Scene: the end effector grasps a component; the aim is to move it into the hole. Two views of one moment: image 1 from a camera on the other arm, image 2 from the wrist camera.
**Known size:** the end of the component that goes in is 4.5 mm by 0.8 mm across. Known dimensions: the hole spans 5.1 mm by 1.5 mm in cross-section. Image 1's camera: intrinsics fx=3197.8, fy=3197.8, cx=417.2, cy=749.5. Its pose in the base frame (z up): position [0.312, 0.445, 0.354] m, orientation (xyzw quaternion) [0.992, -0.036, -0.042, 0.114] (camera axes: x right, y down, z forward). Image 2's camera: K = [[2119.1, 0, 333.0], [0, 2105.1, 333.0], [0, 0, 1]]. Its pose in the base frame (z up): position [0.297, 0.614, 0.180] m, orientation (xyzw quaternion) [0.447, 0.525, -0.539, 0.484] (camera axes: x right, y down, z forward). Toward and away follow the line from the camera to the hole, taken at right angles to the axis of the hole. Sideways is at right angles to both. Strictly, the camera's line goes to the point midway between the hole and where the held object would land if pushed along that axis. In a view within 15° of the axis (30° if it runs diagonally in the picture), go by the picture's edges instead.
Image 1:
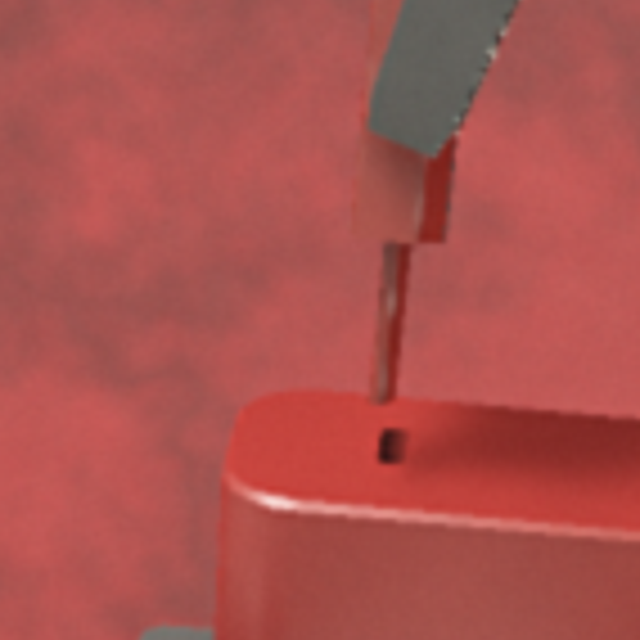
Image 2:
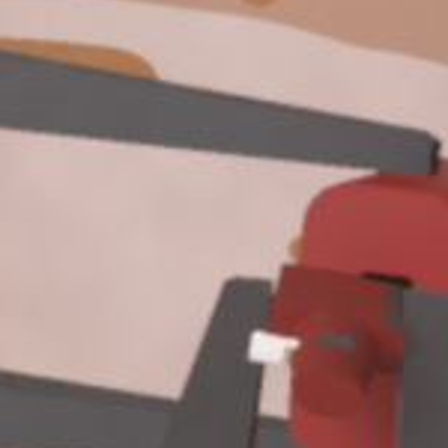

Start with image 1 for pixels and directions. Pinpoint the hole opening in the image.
(392, 446)
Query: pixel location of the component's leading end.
(381, 402)
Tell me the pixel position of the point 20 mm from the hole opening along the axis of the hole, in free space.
(420, 77)
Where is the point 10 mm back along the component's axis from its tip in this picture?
(402, 206)
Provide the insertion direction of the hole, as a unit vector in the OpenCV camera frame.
[-0.07, 0.88, 0.48]
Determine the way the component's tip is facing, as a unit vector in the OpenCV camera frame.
[-0.11, 0.98, 0.18]
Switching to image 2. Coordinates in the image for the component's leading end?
(339, 276)
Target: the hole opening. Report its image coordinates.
(386, 282)
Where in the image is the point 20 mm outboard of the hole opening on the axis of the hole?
(312, 314)
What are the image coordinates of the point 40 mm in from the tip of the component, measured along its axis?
(330, 379)
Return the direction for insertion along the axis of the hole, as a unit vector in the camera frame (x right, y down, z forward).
[0.32, -0.15, 0.93]
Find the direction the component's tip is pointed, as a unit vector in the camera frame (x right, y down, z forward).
[0.02, -0.21, 0.98]
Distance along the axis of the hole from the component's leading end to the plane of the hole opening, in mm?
4 mm
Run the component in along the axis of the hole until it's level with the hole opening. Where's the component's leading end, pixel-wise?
(352, 270)
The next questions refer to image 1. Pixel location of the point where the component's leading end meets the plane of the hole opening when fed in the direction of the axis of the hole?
(376, 469)
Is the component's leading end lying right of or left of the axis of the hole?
Left
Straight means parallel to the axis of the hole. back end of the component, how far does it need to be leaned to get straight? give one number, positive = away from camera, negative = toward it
-18°
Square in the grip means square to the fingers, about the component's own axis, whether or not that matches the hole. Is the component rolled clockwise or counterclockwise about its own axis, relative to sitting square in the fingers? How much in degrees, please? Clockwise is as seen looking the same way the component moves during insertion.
Clockwise, 7 degrees
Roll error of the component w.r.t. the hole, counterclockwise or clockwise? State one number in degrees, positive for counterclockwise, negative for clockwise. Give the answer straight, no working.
-7
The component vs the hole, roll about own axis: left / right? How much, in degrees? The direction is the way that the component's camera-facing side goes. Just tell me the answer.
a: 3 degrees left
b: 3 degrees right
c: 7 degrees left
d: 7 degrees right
c
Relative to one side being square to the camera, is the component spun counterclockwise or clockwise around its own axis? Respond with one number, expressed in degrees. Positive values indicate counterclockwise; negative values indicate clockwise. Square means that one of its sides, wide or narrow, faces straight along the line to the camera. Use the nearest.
-9
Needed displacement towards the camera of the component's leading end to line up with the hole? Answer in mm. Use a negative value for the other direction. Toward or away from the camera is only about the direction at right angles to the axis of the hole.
-3
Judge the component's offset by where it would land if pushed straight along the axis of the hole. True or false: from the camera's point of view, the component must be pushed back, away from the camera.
True
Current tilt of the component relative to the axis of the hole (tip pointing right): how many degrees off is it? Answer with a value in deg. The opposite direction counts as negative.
-2
